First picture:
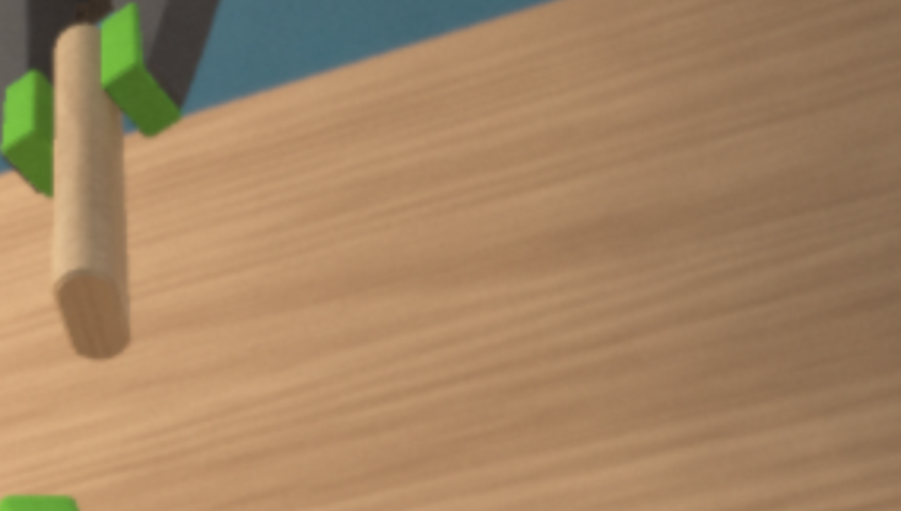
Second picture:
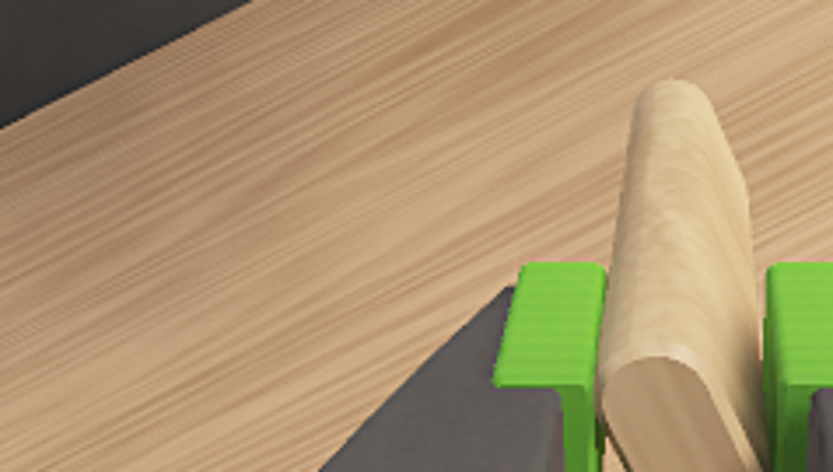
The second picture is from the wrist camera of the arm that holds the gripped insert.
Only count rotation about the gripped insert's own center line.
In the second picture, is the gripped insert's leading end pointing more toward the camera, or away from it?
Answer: away

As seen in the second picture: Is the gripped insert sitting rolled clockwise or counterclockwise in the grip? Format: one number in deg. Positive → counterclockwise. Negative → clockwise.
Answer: +23

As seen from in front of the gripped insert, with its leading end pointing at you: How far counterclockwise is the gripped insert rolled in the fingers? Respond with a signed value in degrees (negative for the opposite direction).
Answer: -23

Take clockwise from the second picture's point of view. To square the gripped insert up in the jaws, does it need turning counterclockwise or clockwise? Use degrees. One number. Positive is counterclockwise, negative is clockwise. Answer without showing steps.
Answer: -23
